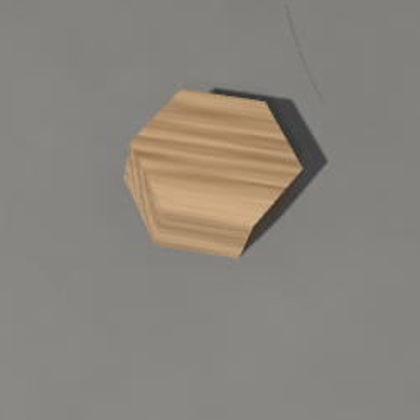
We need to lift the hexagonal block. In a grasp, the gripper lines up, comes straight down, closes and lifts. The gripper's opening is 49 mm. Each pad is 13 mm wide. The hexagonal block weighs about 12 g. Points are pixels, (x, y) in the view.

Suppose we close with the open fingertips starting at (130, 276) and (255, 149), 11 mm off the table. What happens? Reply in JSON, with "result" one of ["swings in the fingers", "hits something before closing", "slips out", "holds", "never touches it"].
{"result": "hits something before closing"}
